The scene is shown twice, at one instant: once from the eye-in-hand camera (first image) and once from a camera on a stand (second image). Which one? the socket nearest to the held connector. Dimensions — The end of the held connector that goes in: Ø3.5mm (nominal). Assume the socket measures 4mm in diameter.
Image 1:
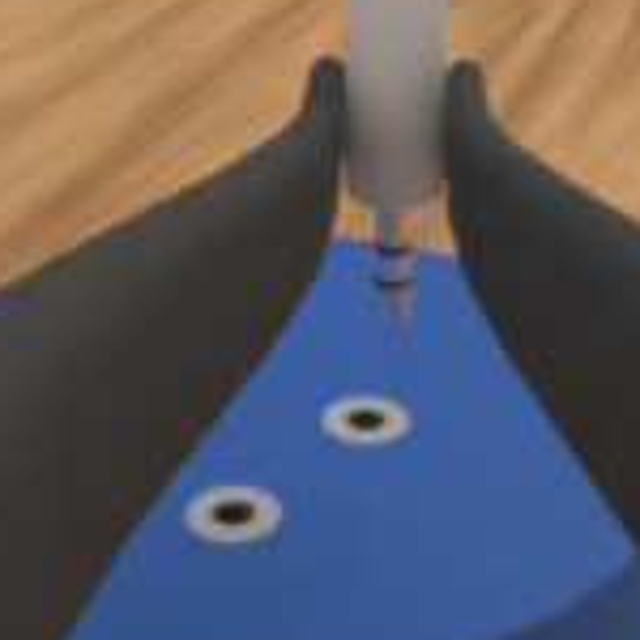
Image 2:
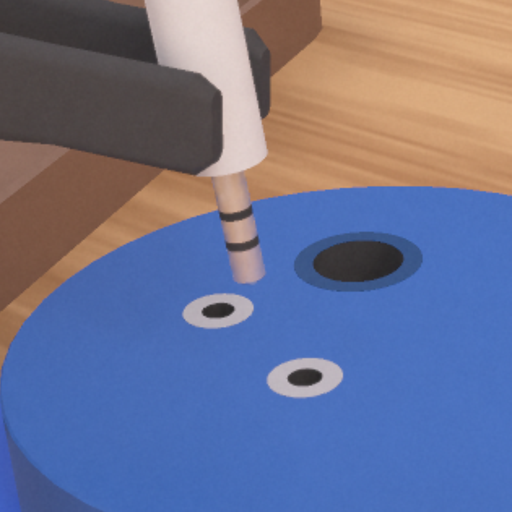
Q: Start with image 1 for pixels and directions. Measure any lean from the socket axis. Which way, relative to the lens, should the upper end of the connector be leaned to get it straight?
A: Away from the lens
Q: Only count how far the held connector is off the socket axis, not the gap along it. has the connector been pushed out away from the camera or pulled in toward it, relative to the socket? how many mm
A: pulled in toward the camera, 4 mm
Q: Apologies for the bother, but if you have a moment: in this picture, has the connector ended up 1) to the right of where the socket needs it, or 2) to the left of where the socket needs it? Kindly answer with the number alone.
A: 1
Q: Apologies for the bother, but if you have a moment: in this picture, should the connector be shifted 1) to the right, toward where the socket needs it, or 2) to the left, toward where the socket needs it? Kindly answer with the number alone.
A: 2
